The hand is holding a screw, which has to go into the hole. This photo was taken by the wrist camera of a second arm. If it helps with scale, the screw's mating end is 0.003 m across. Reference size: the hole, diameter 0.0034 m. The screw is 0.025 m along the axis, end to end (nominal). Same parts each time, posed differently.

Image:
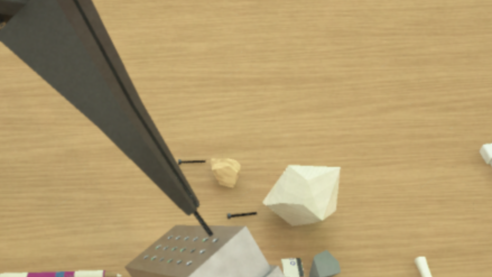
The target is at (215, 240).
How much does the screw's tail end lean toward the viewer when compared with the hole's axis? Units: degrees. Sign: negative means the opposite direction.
9

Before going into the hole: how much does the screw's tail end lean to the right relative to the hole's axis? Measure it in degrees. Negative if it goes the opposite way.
-4

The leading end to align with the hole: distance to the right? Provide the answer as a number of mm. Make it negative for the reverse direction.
0.6
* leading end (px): (211, 234)
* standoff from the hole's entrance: 1.4 mm

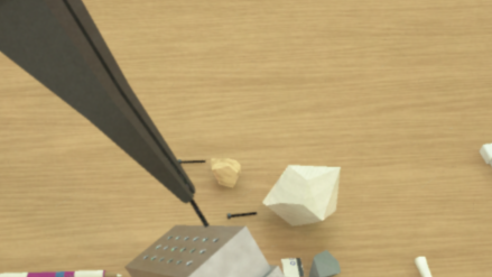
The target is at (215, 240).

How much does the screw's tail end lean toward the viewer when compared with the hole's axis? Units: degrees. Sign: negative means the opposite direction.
0

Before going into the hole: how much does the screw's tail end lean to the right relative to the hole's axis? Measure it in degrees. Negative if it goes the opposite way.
0

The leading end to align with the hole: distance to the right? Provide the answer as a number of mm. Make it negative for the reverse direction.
0.0
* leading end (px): (207, 226)
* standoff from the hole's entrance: 9.3 mm

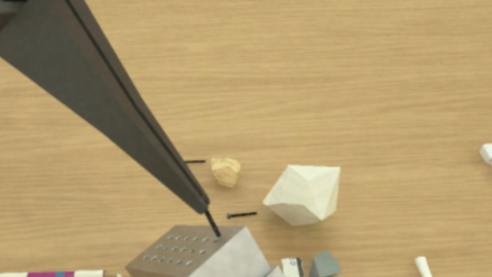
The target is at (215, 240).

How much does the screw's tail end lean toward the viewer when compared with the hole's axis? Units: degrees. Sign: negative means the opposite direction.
6

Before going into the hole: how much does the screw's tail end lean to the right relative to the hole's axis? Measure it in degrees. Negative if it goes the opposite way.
3

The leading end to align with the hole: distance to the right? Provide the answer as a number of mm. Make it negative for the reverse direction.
-2.7
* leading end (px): (219, 236)
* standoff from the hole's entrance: 0.3 mm

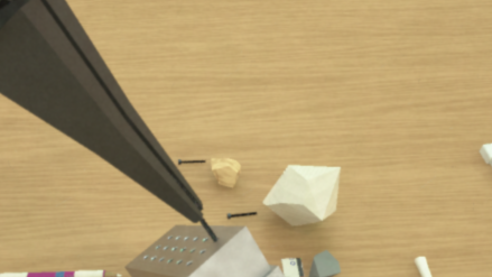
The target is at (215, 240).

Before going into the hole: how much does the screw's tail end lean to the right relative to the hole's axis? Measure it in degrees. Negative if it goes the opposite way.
-3

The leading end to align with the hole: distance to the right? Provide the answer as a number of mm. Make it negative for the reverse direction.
0.0
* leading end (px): (215, 239)
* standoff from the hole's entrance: 0.4 mm

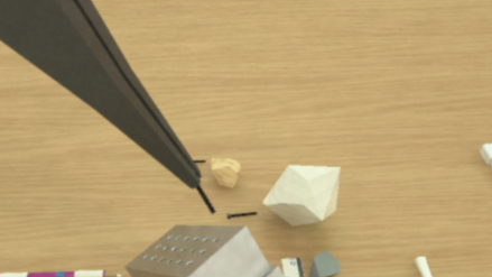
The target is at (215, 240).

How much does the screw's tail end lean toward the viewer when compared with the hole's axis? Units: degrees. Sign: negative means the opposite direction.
-5

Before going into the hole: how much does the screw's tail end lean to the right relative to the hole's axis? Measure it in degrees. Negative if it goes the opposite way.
0

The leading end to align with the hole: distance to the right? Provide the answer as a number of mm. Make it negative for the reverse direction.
-6.6
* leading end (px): (213, 212)
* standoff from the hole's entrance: 14.2 mm

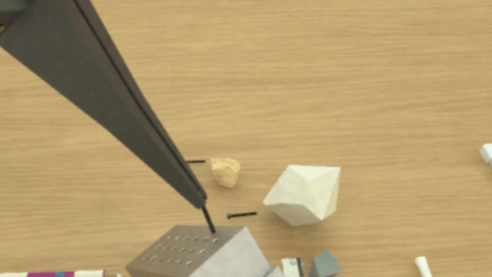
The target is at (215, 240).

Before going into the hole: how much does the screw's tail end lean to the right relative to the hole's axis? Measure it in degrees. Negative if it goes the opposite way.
9
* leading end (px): (213, 232)
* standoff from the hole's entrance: 0.5 mm

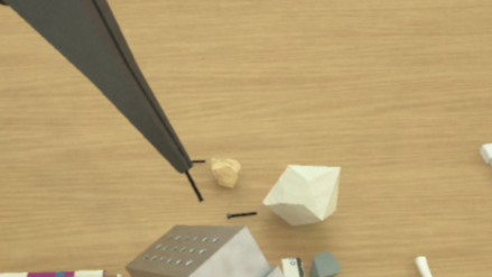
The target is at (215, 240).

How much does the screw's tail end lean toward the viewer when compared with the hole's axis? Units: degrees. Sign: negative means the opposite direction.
-12

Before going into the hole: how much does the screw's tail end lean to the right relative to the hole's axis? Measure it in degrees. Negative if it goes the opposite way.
4

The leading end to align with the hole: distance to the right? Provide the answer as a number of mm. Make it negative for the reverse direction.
-4.5
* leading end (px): (202, 201)
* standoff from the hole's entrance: 20.9 mm

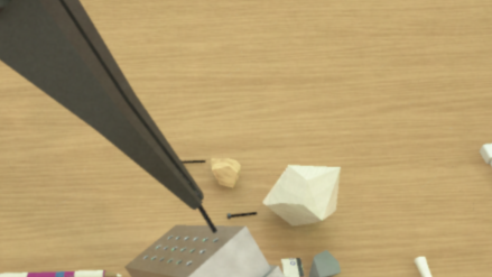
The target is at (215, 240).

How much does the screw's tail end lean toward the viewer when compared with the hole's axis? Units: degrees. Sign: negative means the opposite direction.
0

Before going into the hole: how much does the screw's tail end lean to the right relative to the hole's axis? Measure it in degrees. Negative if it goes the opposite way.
0

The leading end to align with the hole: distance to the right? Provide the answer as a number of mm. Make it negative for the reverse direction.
-2.1
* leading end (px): (215, 231)
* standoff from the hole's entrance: 4.3 mm
